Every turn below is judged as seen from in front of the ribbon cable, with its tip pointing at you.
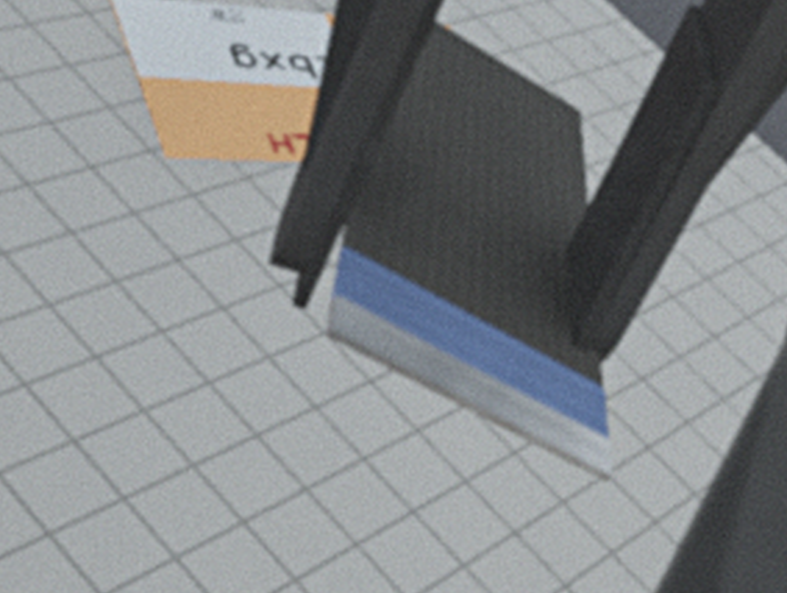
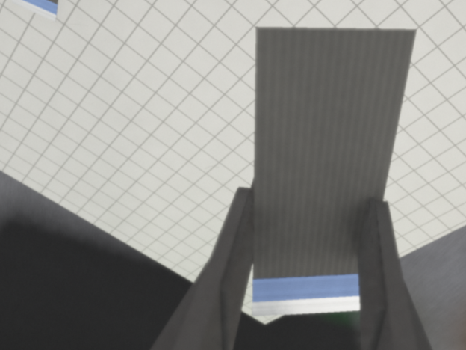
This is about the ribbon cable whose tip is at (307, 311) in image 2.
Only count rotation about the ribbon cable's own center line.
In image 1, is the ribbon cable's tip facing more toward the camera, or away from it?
Toward

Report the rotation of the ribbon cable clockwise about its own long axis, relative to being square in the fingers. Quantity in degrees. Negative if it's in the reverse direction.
12.6
